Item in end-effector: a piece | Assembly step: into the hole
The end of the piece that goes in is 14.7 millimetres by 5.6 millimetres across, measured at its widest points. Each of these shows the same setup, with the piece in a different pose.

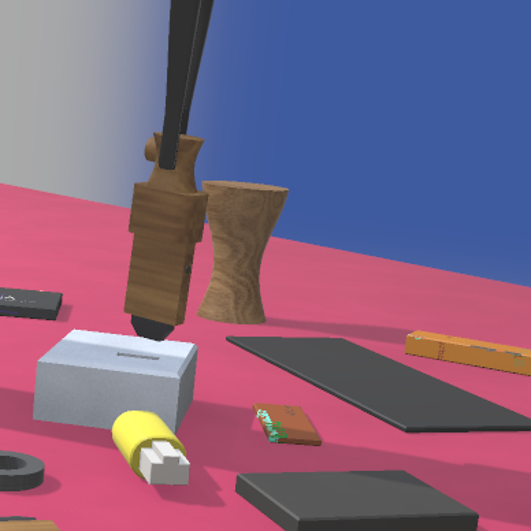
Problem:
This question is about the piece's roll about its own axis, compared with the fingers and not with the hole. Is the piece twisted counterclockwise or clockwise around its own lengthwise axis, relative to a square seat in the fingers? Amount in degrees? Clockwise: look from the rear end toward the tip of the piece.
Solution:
22 degrees clockwise
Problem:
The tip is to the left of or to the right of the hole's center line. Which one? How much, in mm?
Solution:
3.8 mm right
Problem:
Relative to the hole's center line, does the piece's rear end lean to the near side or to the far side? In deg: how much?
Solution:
3 degrees to the near side

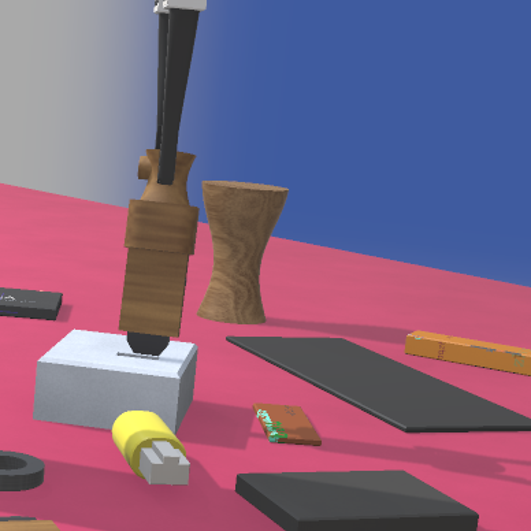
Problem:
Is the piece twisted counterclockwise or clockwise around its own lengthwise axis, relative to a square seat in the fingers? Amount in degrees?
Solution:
12 degrees clockwise
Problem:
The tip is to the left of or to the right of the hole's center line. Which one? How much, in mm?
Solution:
2.8 mm right
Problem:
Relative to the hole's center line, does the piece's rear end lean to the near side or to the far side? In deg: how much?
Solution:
9 degrees to the far side

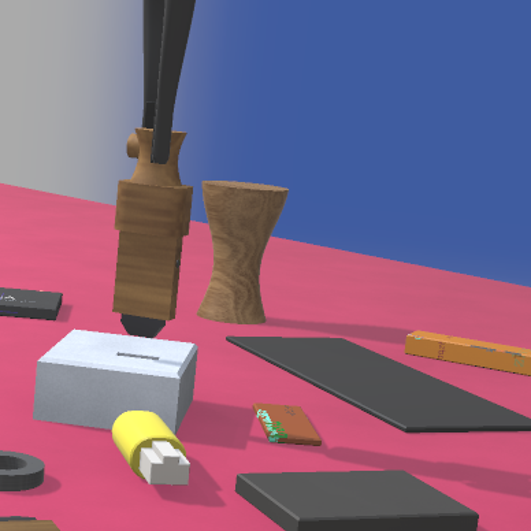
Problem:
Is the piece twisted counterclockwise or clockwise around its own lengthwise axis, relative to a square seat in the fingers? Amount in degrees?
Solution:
32 degrees clockwise
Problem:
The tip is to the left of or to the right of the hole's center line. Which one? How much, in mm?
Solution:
0.6 mm right
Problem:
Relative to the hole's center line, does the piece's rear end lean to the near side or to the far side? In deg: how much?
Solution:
0 degrees

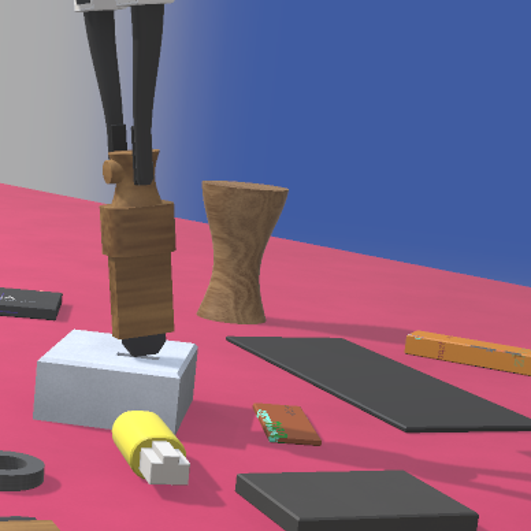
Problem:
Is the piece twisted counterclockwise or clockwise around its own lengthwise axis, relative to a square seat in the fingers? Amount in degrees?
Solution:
2 degrees clockwise
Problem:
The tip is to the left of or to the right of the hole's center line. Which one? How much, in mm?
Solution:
2.2 mm right
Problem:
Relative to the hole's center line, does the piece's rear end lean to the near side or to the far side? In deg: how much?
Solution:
1 degree to the near side

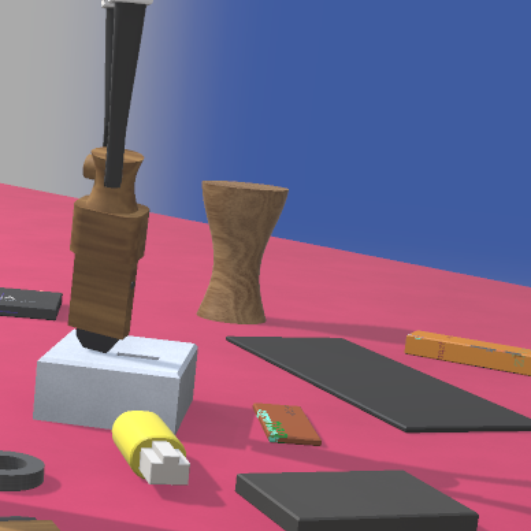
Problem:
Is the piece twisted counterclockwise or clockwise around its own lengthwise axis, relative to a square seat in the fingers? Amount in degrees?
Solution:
25 degrees clockwise
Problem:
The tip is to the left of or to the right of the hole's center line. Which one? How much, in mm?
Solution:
15.0 mm left
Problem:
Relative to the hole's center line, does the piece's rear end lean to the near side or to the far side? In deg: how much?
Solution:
12 degrees to the near side

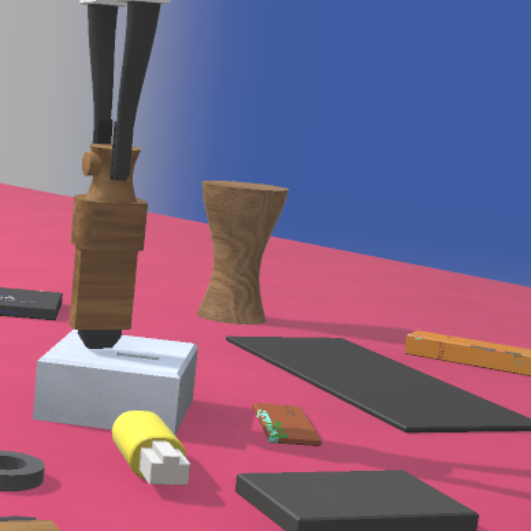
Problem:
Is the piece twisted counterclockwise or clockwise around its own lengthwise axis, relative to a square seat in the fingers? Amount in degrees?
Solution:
0 degrees
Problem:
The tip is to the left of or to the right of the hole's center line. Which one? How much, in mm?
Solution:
14.4 mm left
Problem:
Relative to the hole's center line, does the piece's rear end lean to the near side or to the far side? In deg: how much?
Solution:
2 degrees to the near side

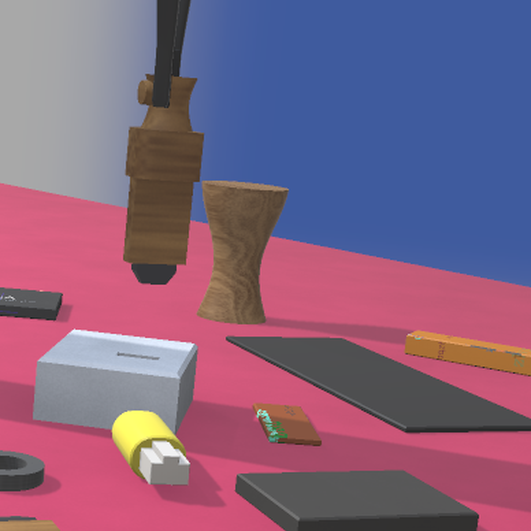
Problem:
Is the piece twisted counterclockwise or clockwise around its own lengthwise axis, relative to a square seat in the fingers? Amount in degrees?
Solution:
29 degrees counterclockwise
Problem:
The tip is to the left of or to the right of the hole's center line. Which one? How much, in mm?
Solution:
2.7 mm right
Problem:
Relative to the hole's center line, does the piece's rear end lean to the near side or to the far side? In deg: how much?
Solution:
0 degrees

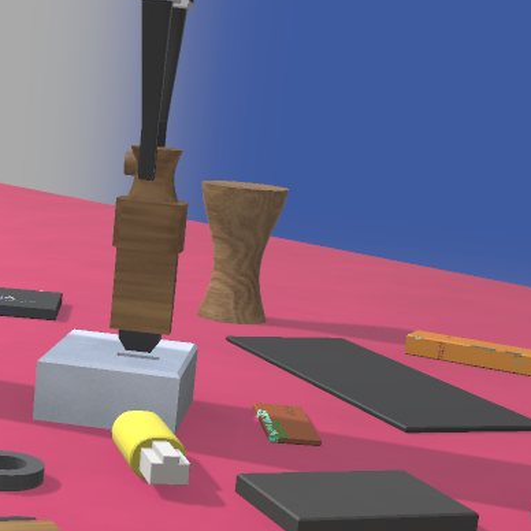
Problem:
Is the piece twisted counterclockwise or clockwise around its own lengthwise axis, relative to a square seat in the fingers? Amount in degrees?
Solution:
0 degrees
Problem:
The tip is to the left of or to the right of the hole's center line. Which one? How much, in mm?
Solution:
0.0 mm
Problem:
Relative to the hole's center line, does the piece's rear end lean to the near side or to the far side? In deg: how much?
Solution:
0 degrees
